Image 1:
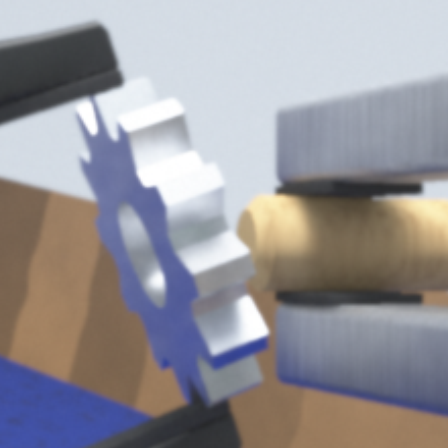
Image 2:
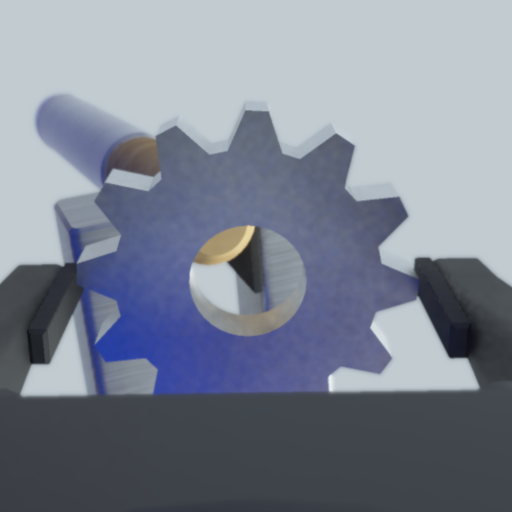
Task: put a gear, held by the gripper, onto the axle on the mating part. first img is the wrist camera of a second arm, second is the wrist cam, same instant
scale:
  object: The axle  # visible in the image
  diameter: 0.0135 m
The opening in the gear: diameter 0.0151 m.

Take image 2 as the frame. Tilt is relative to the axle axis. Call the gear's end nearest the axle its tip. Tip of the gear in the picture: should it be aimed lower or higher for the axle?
lower
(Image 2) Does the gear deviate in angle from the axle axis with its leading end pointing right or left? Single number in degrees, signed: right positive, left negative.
20.6
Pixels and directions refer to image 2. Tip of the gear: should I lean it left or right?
Left.
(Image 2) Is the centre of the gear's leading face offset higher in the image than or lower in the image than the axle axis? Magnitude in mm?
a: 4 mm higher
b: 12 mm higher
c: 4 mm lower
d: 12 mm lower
c
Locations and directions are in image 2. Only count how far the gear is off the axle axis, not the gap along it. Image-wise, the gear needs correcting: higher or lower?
Higher
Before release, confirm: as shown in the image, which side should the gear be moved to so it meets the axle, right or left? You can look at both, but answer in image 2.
Left
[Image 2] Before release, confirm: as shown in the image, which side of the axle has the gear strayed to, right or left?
Right
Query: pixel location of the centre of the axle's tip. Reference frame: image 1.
[245, 242]
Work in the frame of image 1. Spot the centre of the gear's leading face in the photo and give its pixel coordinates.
[192, 235]
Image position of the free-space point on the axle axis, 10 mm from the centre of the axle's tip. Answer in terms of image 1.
[176, 241]
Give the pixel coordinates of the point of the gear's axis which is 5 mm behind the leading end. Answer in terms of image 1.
[158, 248]
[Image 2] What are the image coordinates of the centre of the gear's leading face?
[247, 263]
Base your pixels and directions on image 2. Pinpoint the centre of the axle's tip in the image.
[216, 223]
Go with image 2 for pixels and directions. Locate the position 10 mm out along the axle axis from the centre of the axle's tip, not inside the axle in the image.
[241, 239]
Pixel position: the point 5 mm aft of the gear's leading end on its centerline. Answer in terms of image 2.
[247, 275]
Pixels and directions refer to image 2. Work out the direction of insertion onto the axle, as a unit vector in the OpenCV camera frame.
[-0.35, -0.28, 0.89]
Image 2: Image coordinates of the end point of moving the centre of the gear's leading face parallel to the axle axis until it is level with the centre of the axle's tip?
[225, 248]
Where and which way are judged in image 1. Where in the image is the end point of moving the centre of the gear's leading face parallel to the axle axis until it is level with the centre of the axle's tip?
[254, 236]
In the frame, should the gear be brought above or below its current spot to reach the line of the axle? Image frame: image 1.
Below
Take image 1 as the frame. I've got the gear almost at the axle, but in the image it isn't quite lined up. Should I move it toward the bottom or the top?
bottom
